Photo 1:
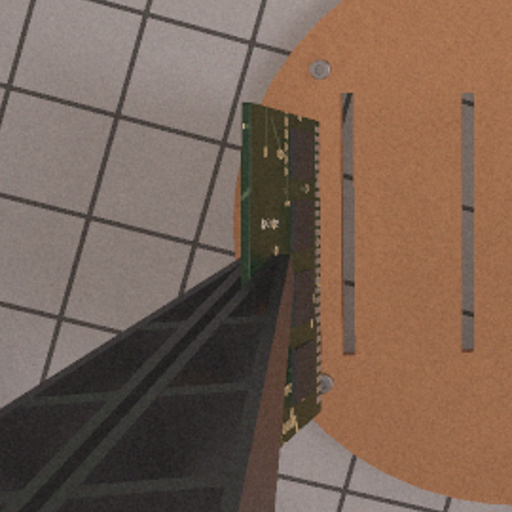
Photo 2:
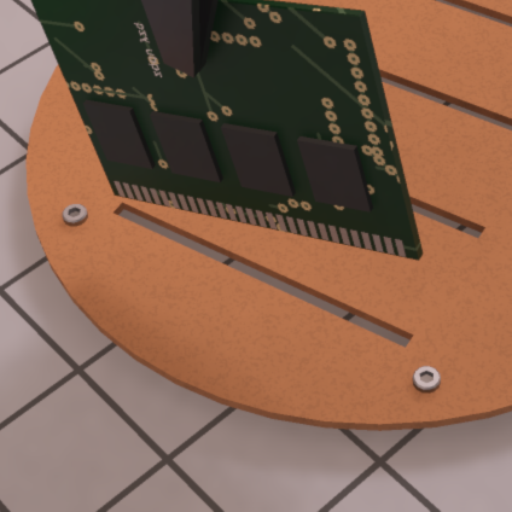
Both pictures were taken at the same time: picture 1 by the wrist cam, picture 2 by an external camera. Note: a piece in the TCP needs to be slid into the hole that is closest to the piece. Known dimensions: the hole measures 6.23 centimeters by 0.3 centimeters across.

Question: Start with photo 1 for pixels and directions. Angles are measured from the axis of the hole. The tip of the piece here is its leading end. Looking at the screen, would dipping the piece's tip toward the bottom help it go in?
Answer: No
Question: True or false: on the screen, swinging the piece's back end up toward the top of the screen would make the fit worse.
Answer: True
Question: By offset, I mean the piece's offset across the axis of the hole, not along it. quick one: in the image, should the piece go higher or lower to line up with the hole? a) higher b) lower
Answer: a
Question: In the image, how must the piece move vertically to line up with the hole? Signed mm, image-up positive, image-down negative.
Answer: +3.5 mm
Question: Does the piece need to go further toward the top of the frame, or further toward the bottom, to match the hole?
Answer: Further toward the top
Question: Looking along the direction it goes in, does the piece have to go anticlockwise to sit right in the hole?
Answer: No
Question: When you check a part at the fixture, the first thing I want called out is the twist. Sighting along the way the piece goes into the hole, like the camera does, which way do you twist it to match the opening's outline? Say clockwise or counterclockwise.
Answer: clockwise
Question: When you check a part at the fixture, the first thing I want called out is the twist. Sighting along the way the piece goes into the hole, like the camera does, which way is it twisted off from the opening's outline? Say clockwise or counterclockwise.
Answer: counterclockwise
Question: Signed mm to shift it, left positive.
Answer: -2.3 mm
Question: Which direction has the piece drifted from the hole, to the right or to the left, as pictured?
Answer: It has drifted to the left.
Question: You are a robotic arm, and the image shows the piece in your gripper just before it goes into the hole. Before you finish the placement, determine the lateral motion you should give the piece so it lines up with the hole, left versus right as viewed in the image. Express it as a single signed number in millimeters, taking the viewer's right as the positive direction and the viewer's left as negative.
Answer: +2.3 mm
